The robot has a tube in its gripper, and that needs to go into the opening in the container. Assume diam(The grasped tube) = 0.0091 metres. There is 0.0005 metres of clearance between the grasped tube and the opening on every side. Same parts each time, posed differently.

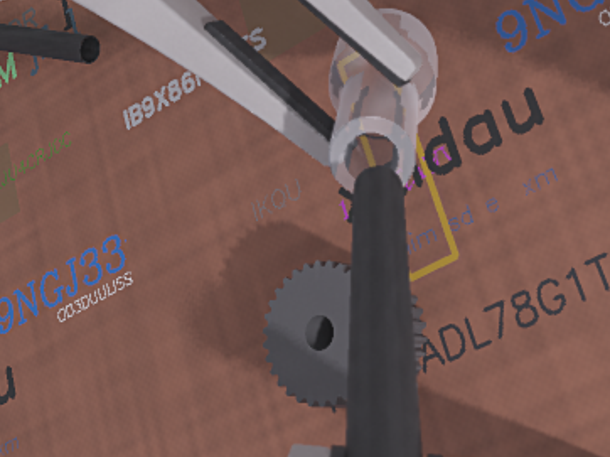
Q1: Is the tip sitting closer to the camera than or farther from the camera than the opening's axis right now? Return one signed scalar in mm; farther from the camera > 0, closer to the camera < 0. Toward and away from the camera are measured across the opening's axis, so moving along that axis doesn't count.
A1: +3.9
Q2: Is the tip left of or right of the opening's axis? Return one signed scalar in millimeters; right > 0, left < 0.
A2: +2.0
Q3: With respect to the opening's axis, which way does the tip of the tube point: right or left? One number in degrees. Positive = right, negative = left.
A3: -3
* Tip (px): (378, 189)

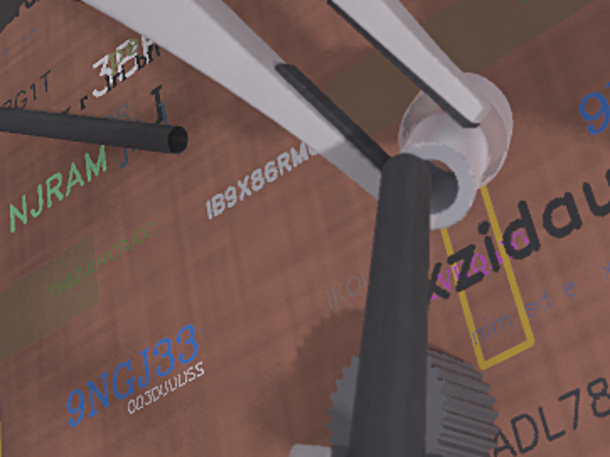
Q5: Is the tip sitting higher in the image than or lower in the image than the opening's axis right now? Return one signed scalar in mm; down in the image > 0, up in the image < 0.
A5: -1.9
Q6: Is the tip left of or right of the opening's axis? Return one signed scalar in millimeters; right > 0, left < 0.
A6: -4.4
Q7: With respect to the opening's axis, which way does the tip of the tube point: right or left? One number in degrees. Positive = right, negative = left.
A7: -6
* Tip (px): (406, 176)

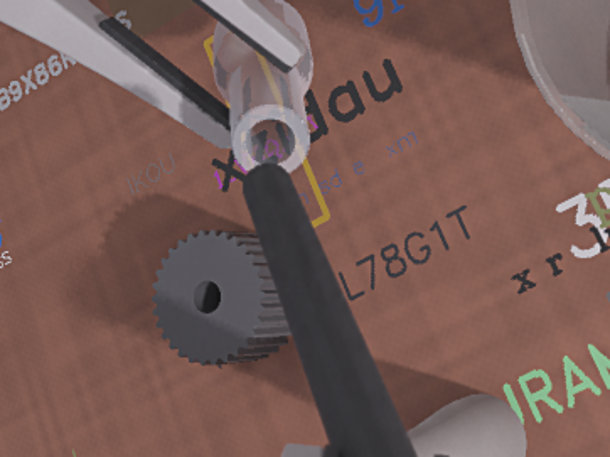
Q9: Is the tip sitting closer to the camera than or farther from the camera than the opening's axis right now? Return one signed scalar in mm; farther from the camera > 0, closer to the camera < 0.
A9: -4.0
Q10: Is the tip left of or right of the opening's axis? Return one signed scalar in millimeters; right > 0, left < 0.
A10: -1.4
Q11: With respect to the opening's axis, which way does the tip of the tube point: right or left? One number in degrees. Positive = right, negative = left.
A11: -7
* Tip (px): (267, 186)

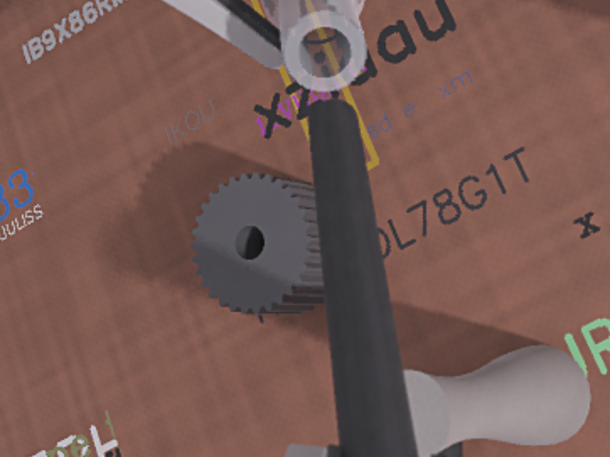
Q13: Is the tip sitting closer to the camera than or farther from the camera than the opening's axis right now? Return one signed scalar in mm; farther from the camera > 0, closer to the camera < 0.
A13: +7.3
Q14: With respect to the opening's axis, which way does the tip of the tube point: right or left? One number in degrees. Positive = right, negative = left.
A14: +1
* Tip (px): (333, 121)

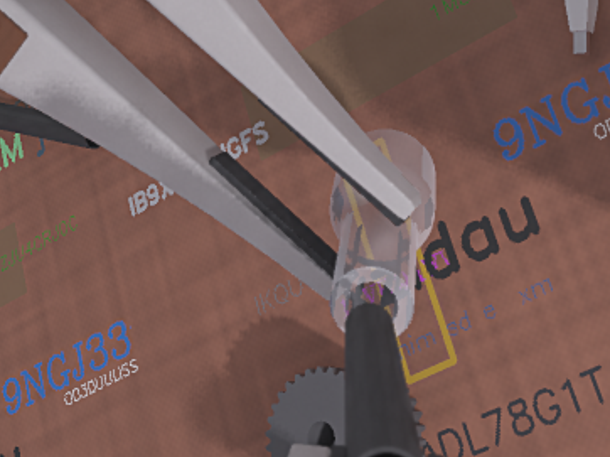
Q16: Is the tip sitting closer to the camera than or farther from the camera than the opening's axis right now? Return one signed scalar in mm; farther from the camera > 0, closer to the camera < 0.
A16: -0.5
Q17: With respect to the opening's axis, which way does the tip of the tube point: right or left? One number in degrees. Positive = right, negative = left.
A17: -2
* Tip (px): (369, 327)

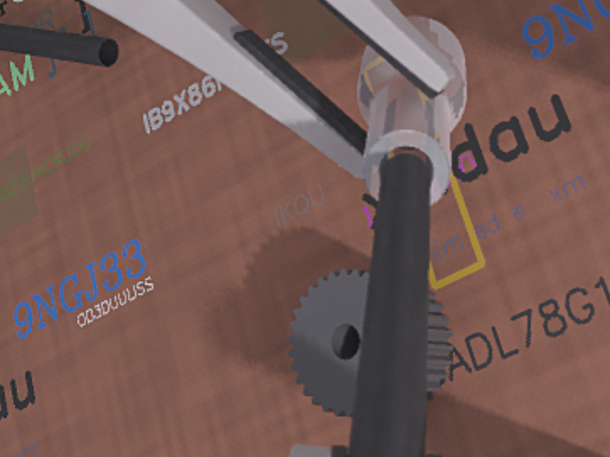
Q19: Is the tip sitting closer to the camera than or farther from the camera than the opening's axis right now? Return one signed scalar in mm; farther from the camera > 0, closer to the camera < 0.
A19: 0.0
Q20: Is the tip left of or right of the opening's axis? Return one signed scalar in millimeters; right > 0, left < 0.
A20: 0.0
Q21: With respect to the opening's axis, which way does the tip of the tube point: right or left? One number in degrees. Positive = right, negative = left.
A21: 0
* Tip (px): (406, 176)

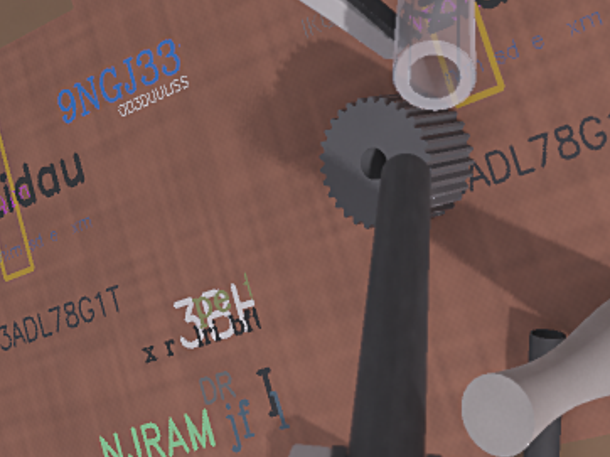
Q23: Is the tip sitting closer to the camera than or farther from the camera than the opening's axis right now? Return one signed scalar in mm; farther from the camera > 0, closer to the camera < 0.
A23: +7.0
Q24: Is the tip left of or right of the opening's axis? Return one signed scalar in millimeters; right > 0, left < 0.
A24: -4.5
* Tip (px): (406, 176)

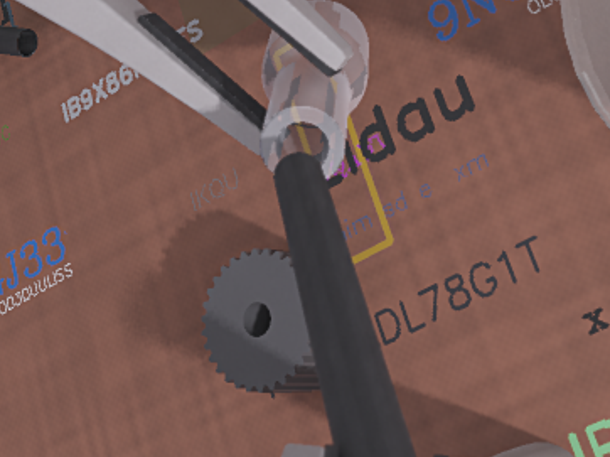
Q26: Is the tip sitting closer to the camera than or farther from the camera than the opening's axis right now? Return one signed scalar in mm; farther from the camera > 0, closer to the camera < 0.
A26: +1.5
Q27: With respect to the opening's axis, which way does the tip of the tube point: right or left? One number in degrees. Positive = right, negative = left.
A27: -9
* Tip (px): (298, 175)
